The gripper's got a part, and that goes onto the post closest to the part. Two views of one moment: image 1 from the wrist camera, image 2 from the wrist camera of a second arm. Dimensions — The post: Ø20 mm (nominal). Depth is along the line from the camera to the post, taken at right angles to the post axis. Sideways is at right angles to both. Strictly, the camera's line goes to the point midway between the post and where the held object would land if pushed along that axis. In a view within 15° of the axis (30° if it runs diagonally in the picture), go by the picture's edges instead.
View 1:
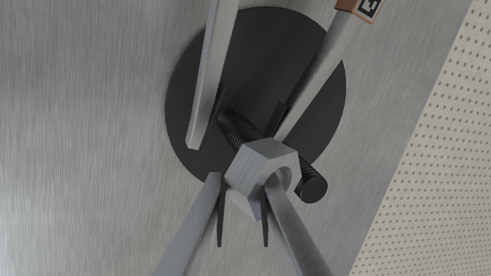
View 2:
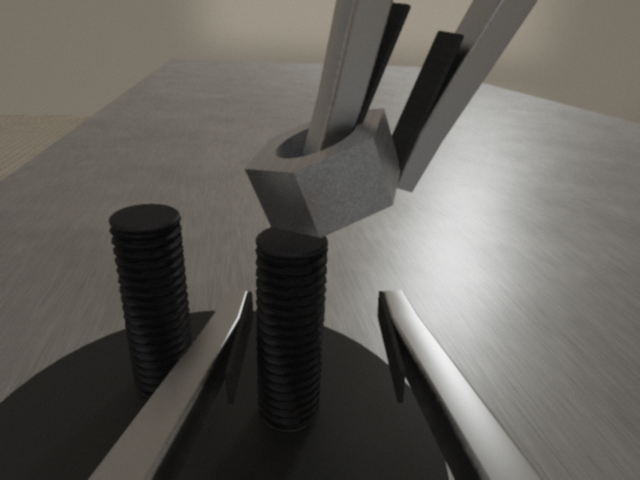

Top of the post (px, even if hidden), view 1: [263, 160]
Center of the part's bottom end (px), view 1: [251, 169]
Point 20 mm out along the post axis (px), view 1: [279, 180]
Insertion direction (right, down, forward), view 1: [-0.34, -0.41, 0.85]
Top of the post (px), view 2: [292, 238]
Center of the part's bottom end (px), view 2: [337, 198]
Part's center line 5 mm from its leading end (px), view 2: [330, 181]
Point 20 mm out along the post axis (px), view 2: [293, 164]
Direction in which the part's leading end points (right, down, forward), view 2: [0.33, 0.81, 0.48]
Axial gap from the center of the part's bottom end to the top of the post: 11 mm
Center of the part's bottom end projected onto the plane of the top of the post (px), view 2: [334, 237]
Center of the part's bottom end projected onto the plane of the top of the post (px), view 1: [243, 159]
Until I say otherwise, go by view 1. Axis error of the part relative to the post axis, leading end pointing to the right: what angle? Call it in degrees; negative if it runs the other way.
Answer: -16
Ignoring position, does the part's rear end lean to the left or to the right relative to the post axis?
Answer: Right
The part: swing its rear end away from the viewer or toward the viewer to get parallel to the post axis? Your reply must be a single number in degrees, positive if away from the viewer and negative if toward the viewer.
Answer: -16
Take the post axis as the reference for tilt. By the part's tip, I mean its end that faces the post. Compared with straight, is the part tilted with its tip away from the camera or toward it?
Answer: It's tilted with its tip toward the camera.
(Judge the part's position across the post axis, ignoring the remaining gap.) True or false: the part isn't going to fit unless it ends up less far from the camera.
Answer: False
